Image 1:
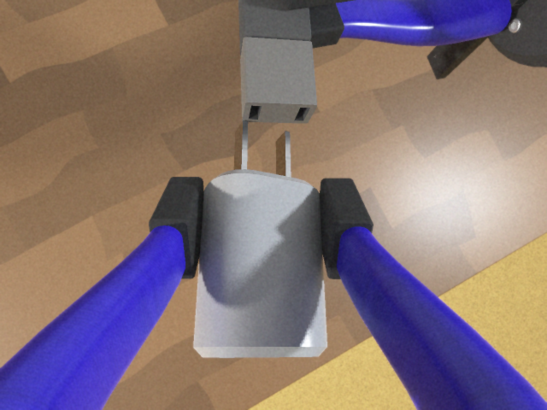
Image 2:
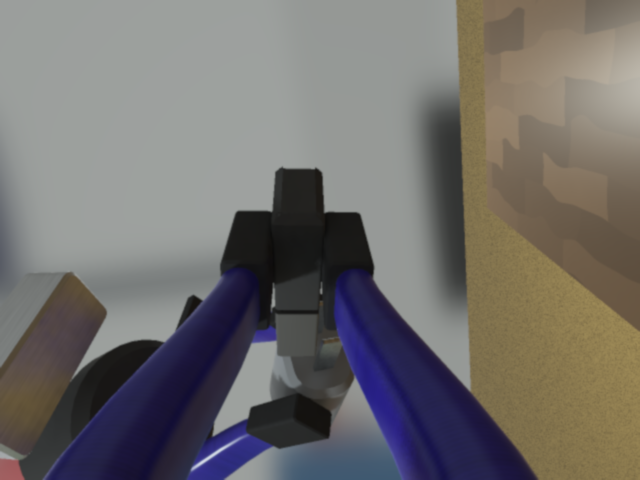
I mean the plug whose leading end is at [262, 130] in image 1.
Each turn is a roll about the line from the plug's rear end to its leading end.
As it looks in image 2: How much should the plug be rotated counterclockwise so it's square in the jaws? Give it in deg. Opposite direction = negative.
-23
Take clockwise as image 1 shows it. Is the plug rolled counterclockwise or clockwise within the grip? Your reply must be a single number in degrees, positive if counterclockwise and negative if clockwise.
-23
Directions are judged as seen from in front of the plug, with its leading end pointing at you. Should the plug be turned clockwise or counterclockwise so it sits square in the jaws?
clockwise
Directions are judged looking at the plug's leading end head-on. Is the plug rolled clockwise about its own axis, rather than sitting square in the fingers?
no
